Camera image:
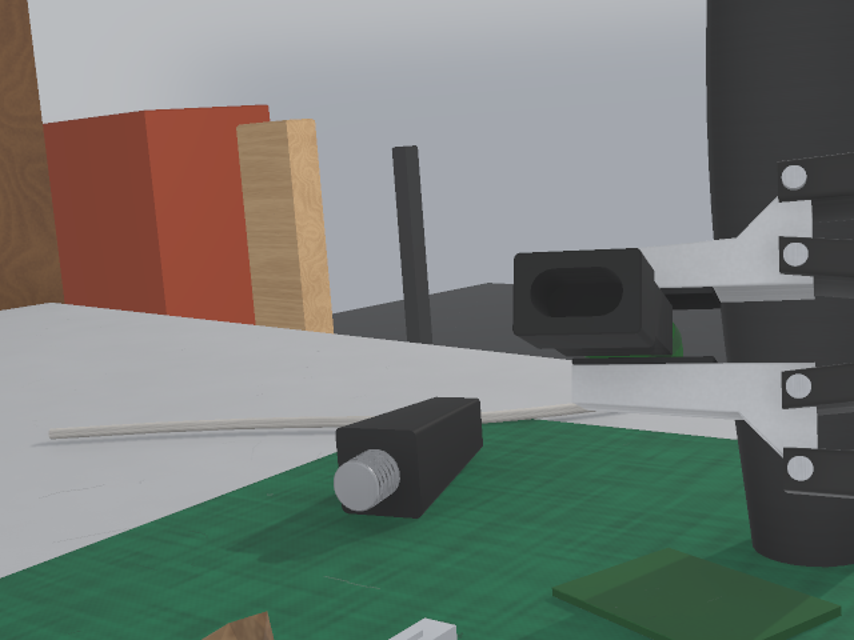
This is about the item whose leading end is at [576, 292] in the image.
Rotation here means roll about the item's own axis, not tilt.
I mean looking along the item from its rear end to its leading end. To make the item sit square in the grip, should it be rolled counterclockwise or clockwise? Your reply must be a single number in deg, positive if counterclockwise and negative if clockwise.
0
